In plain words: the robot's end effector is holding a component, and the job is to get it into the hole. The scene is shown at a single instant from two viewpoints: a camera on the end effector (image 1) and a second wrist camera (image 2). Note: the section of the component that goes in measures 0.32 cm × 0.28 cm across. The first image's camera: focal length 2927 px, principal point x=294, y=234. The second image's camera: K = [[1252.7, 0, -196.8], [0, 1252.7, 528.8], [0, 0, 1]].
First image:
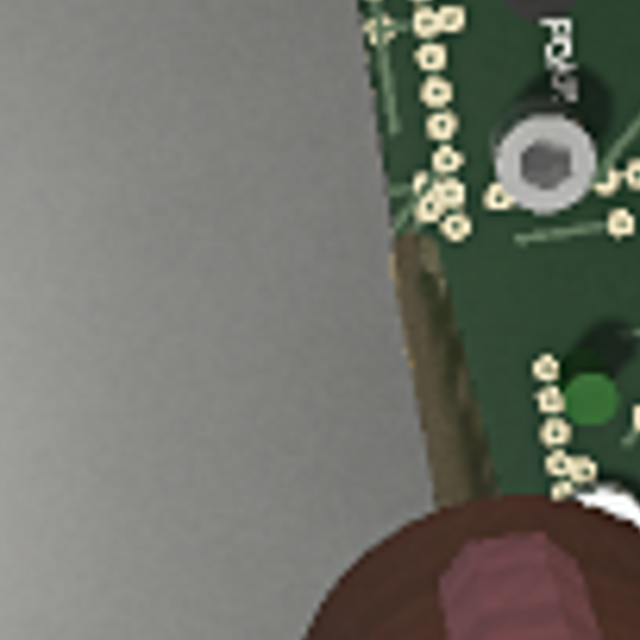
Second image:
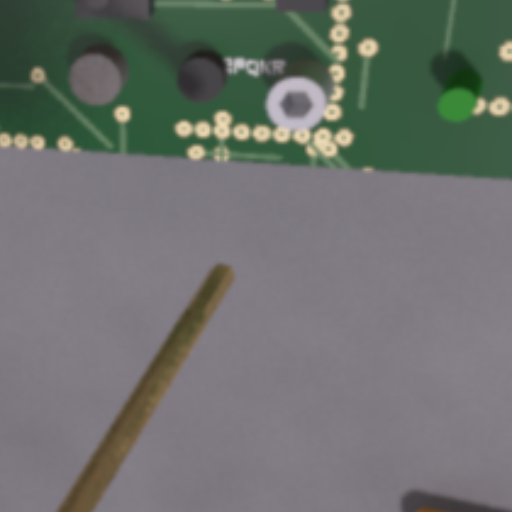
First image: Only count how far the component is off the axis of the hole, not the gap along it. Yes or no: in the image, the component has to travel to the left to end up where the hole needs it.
No
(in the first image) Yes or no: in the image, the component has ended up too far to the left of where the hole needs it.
Yes
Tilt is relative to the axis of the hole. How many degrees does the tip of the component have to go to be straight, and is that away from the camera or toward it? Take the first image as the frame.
3°, toward the camera
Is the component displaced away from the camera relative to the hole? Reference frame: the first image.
No
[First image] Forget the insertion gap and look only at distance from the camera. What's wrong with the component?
Too close to the camera.
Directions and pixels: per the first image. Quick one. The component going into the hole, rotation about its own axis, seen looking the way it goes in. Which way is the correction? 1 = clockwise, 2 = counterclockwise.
2
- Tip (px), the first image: x=413, y=252
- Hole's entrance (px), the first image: x=546, y=164
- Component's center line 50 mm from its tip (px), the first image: x=476, y=534
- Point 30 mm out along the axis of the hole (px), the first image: x=600, y=308
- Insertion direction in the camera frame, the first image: [-0.03, -0.31, 0.95]
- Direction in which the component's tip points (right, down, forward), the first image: [-0.02, -0.25, 0.97]
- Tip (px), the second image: x=223, y=273
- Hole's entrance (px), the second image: x=296, y=104
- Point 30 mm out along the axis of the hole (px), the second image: x=229, y=234
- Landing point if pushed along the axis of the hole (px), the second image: x=269, y=179
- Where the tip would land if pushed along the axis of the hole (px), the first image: x=392, y=152
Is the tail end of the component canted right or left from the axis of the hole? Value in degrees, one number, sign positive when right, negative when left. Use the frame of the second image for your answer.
-3
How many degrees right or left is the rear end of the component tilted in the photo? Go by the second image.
3° left.
